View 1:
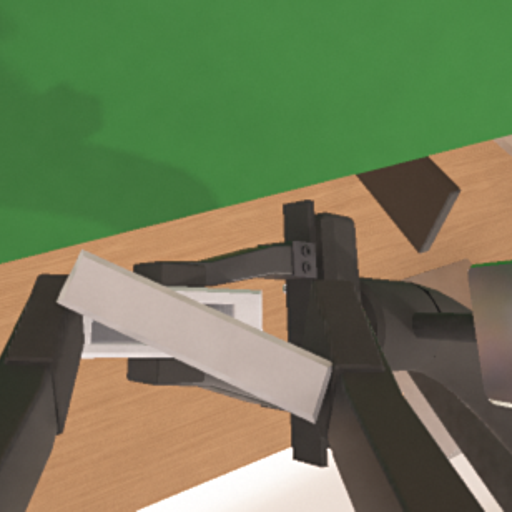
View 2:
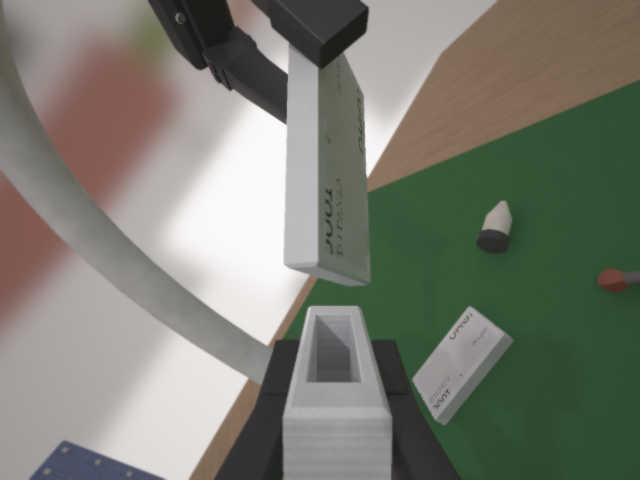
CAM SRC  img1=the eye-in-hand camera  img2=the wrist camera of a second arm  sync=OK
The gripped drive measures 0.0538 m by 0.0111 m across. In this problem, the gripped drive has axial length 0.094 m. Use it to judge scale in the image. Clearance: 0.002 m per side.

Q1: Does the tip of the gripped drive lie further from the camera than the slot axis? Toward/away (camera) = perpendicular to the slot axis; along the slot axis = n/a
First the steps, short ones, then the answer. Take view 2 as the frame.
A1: View 2: tip at (335, 278), slot at (334, 339)
View 1: tip at (191, 322), slot at (166, 322)
Let g be the gap along the axis, d the offset away from view 2's camera, and s the offset to the right in view 2
s ≈ 0.4 mm
In view 2 it looks 20.7 mm out along the axis: 0.92 g + 0.39 d = 20.7
In view 1 it looks 8.7 mm out along the axis: 0.31 g - 0.95 d - 0.02 s = 8.7
Solving: g = 23.2 mm, d = -1.6 mm
Final answer: no
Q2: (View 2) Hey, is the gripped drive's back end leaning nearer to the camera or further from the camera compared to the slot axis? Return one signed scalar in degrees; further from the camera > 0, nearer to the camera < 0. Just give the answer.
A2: 20
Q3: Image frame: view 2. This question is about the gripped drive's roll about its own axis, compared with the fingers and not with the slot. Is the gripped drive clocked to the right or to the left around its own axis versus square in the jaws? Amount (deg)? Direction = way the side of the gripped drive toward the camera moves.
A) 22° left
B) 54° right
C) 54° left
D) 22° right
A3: A
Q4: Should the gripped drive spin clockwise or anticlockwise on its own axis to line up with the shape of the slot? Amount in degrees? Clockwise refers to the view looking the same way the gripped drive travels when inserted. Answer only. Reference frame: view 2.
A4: 22° anticlockwise
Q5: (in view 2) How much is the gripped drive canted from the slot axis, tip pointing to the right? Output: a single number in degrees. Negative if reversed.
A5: 1
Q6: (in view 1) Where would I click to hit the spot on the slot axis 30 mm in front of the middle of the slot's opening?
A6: (193, 324)
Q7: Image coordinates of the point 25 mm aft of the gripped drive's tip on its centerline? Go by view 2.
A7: (334, 211)
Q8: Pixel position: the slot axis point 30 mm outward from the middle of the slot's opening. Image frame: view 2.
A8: (334, 258)
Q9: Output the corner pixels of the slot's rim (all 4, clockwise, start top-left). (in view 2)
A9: (316, 313), (350, 313), (361, 381), (307, 381)
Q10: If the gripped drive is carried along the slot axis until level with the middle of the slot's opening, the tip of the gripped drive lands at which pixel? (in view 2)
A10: (335, 341)
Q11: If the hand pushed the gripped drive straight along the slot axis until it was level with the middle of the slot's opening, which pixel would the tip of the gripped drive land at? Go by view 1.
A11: (170, 321)
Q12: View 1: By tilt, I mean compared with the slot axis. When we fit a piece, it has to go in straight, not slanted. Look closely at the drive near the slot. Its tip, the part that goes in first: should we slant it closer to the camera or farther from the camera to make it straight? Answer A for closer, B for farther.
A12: A
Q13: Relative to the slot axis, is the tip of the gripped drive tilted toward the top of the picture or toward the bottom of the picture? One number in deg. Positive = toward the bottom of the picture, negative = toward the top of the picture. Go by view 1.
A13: -1
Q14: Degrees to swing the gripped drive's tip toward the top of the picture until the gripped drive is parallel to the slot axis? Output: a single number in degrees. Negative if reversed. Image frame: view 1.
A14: -1
